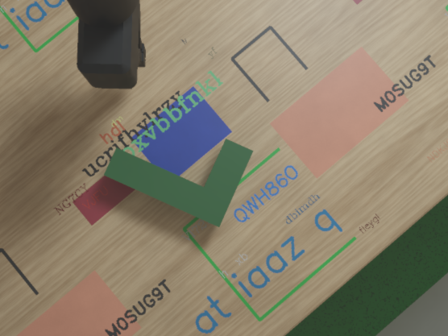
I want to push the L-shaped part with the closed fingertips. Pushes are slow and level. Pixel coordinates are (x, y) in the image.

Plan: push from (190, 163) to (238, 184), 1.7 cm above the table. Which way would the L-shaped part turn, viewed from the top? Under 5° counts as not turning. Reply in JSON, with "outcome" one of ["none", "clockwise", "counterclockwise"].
{"outcome": "clockwise"}
